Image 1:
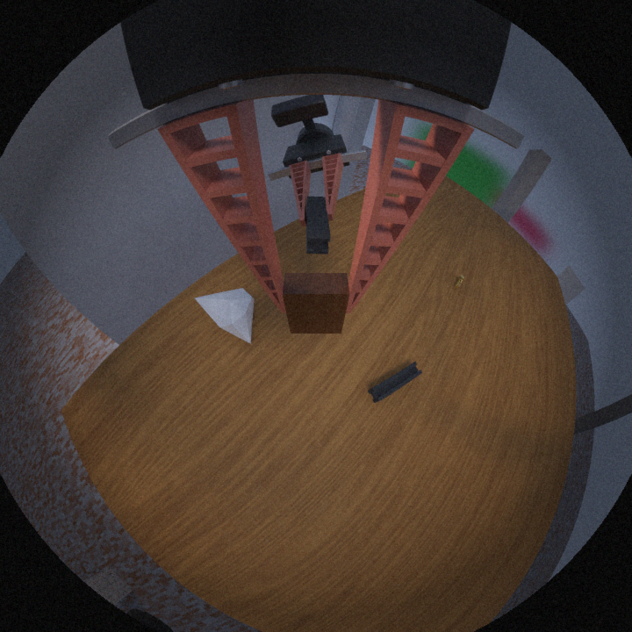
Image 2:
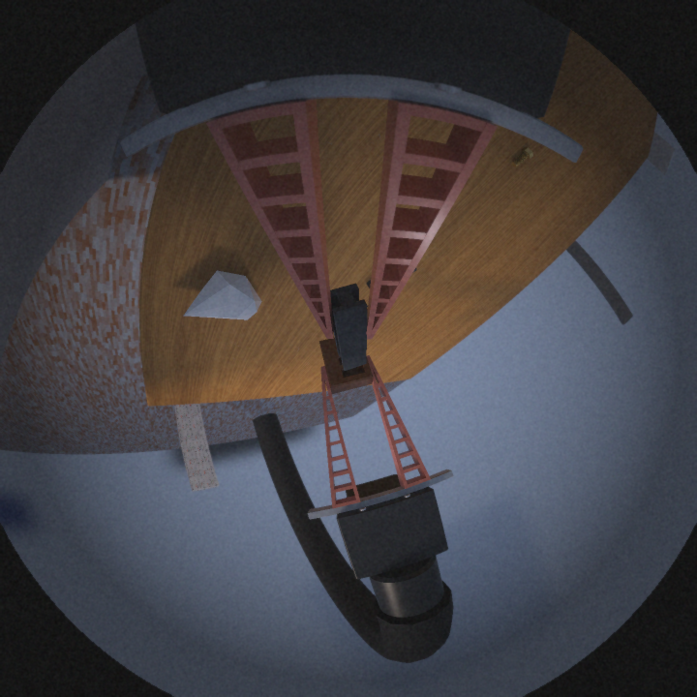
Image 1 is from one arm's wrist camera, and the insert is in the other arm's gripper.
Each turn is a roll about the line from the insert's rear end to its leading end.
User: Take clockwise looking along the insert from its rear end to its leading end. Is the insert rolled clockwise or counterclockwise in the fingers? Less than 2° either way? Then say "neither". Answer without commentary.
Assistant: counterclockwise
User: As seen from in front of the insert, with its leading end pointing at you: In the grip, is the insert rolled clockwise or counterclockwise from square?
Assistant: clockwise
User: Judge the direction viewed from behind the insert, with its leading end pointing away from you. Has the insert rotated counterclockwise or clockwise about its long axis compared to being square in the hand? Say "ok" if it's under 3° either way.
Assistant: counterclockwise
